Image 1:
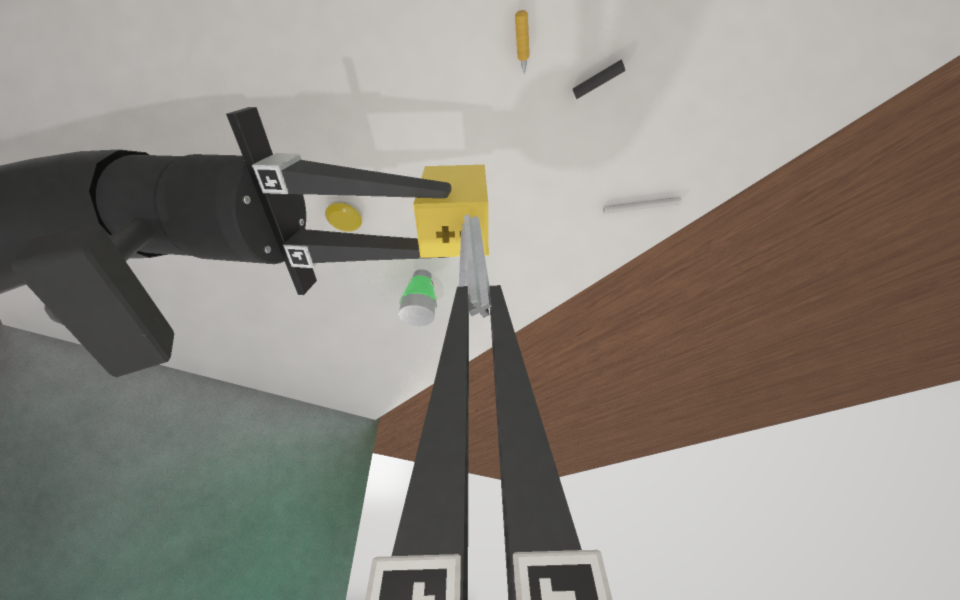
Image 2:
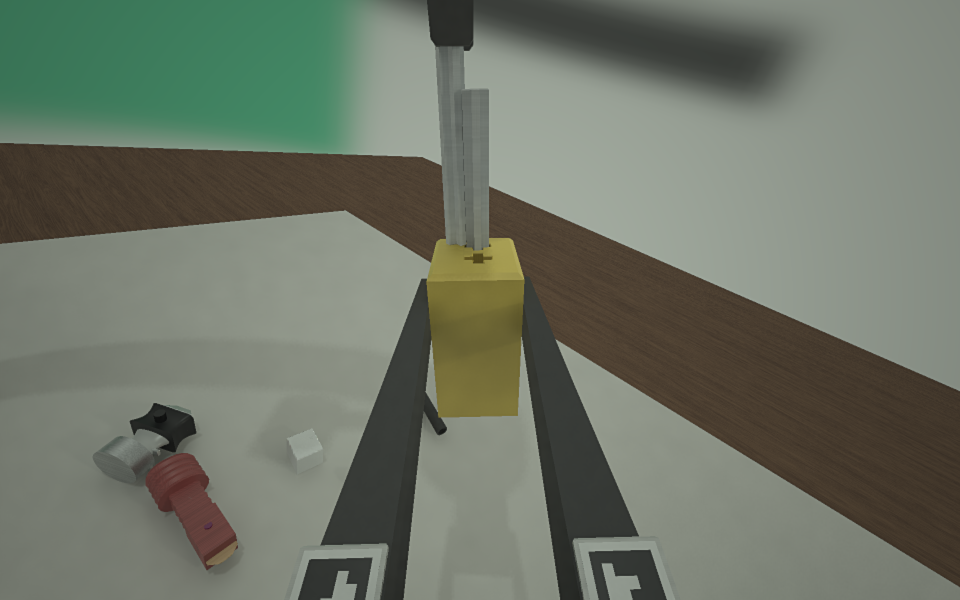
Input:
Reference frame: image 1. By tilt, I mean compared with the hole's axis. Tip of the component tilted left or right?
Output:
Left

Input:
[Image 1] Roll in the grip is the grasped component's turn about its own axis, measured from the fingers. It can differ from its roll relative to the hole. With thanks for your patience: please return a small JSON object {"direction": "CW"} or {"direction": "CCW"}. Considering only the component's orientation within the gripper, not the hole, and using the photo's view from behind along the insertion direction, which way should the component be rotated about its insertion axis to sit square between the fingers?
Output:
{"direction": "CW"}

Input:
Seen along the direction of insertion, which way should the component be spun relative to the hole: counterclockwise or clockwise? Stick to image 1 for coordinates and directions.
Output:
It should be spun clockwise.

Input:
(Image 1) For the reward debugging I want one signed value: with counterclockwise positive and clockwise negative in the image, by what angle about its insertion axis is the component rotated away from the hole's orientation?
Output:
29.4°

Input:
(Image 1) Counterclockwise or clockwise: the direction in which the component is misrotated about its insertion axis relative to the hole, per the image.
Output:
counterclockwise

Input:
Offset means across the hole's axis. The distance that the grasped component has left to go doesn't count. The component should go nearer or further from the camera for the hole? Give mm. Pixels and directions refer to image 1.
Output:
Further, 10.3 mm.

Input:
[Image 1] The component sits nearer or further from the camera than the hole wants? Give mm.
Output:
Nearer, 10.3 mm.

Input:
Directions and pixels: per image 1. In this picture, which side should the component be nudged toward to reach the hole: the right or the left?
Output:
It should be nudged toward the left.

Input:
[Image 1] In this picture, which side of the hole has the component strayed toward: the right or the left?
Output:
It has strayed toward the right.
